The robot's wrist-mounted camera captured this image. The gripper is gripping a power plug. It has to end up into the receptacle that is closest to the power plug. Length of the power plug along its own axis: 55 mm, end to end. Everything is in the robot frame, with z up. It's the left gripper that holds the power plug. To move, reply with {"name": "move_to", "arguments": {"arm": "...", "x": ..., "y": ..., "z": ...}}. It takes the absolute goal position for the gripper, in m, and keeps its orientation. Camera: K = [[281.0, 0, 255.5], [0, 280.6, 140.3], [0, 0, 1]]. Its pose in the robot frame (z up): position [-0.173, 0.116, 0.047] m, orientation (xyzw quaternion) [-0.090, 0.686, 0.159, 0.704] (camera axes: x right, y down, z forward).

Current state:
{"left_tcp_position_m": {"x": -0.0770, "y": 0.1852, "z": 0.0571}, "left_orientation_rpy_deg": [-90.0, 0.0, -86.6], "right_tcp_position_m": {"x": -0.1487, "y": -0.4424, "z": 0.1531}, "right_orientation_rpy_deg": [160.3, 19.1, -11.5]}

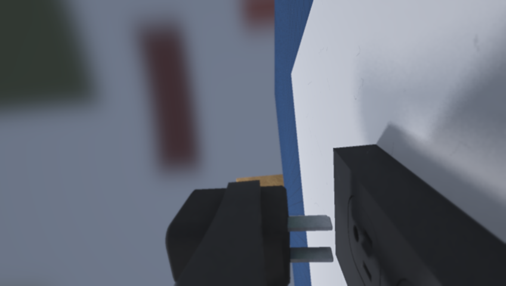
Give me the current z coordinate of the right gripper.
0.1531 m
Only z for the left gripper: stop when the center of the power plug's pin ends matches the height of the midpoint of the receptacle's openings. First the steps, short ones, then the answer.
Now at {"x": -0.0770, "y": 0.1852, "z": 0.0571}
Move by {"x": 0.0000, "y": 0.0000, "z": -0.0085}
x: -0.0770 + 0.0000 = -0.0770
y: 0.1852 + 0.0000 = 0.1852
z: 0.0571 - 0.0085 = 0.0486
Answer: {"name": "move_to", "arguments": {"arm": "left", "x": -0.0770, "y": 0.1852, "z": 0.0486}}
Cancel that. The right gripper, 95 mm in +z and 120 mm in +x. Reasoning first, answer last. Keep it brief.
Now at {"x": -0.1487, "y": -0.4424, "z": 0.1531}
Move by {"x": 0.1200, "y": 0.0000, "z": 0.0950}
x: -0.1487 + 0.1200 = -0.0287
y: -0.4424 + 0.0000 = -0.4424
z: 0.1531 + 0.0950 = 0.2481
Answer: {"name": "move_to", "arguments": {"arm": "right", "x": -0.0287, "y": -0.4424, "z": 0.2481}}
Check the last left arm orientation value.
[-90.0, 0.0, -86.6]
